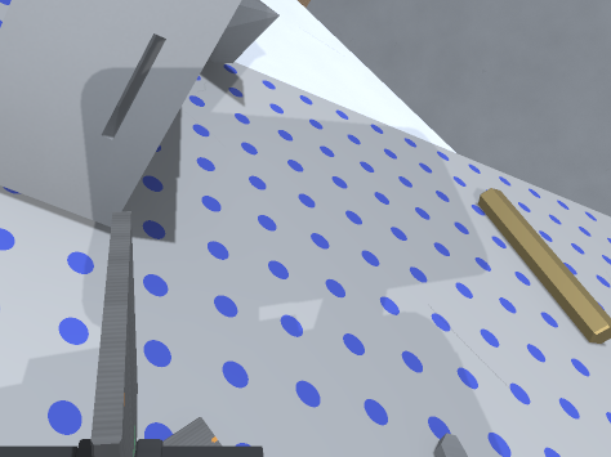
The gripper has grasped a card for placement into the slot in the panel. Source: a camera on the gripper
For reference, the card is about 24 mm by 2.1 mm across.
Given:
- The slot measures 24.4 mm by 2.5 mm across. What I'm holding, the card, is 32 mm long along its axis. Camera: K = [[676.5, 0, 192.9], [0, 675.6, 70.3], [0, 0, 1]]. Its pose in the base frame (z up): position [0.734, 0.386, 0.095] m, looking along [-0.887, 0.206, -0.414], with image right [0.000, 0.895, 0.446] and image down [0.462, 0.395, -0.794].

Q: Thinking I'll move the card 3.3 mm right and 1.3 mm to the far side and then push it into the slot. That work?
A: Not yet. That move goes the wrong way. Tilt the card's back end 2.2 degrees left and 11.1 degrees to the far side, pivoting on its leading end. Turn it 26.5 degrees clockwise, as seen from its back end. Shift the card 3.3 mm left and 1.3 mm to the far side. Then guide it straight in.
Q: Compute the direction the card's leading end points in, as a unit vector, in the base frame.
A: [-0.98, 0.02, -0.19]
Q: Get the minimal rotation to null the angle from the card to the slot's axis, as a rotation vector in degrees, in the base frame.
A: [0, 11, 1]
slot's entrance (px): (132, 88)
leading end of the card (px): (125, 301)
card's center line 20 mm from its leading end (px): (119, 439)
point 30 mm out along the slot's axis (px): (116, 186)
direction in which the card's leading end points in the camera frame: [-0.07, -0.29, 0.95]
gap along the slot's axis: 53.1 mm
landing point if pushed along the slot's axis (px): (150, 85)
